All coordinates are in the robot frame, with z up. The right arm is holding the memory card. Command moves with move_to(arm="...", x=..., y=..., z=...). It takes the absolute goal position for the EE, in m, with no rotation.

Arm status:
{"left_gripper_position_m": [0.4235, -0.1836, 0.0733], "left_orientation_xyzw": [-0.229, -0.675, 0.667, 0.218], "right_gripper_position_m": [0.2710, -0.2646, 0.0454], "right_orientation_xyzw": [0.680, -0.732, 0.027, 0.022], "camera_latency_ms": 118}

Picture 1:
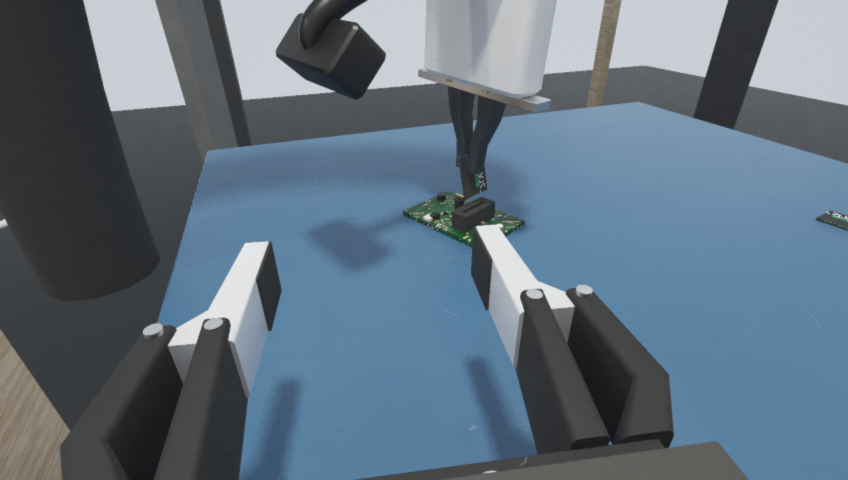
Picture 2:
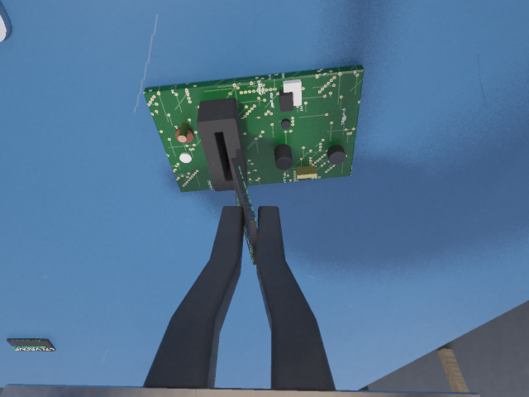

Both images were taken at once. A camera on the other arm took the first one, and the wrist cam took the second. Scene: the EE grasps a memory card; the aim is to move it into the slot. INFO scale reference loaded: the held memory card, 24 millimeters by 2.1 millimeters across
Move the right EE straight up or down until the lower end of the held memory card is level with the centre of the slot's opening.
move_to(arm="right", x=0.2710, y=-0.2646, z=0.0386)
